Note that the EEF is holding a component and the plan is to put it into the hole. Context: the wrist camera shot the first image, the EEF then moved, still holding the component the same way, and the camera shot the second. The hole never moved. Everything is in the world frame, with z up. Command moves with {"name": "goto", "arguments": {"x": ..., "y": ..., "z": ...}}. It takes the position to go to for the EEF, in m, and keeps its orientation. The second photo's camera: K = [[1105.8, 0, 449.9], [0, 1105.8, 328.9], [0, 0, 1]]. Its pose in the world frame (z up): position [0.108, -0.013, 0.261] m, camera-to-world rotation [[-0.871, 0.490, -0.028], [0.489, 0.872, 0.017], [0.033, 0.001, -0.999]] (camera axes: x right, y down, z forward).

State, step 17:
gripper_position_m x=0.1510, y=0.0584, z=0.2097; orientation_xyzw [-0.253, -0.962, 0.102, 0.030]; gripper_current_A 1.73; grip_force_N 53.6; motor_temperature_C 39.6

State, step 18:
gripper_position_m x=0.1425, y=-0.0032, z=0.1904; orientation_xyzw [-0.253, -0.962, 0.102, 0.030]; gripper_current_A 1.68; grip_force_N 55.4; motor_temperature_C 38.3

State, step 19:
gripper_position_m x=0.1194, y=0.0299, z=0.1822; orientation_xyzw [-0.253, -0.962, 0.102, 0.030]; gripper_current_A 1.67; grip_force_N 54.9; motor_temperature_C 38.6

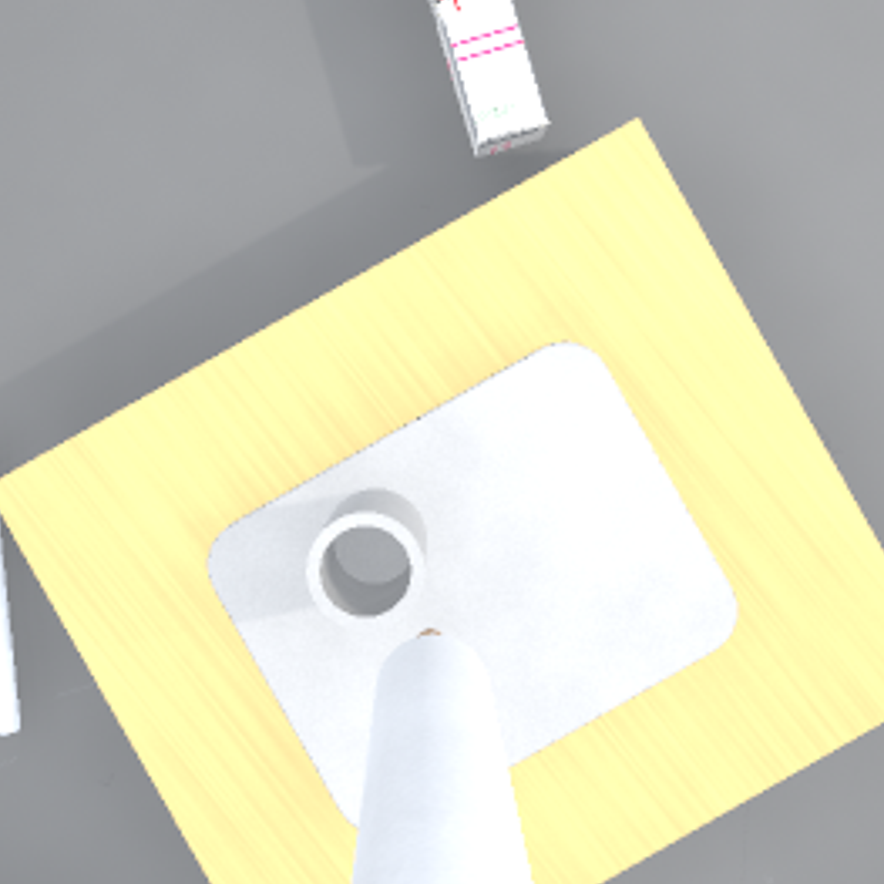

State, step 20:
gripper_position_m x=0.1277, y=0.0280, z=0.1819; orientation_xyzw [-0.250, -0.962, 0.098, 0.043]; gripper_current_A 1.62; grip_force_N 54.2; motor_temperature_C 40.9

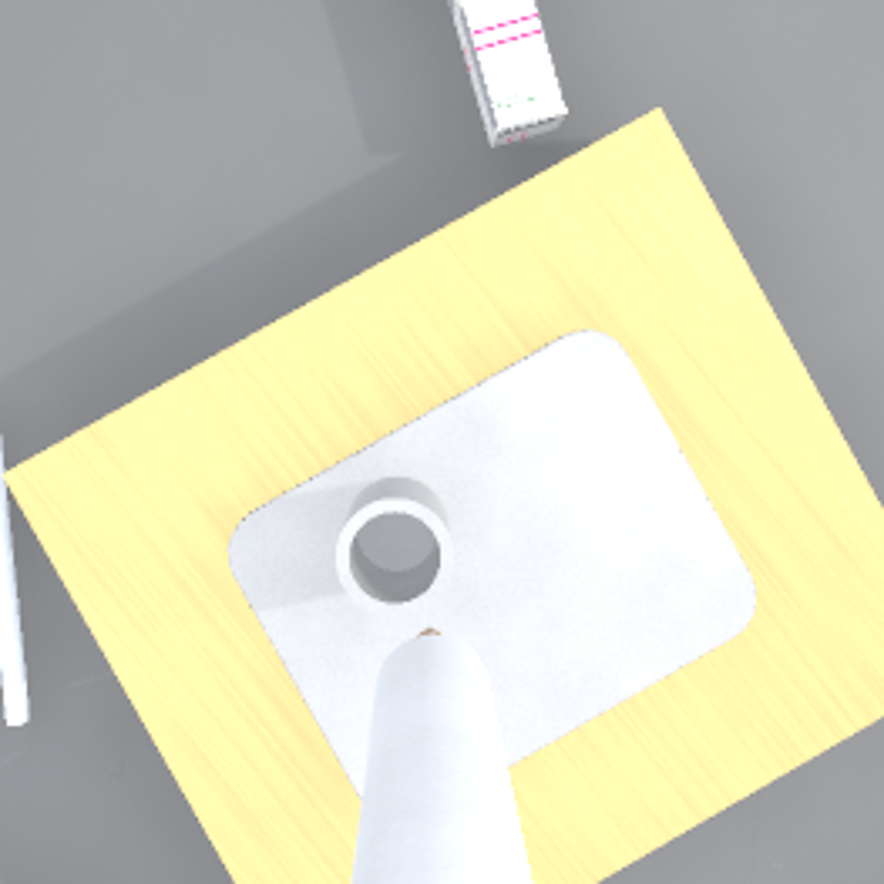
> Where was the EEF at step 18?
x=0.1425, y=-0.0032, z=0.1904
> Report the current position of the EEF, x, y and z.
x=0.1277, y=0.0280, z=0.1819
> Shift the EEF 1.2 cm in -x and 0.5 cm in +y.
{"name": "goto", "arguments": {"x": 0.1157, "y": 0.0330, "z": 0.1819}}
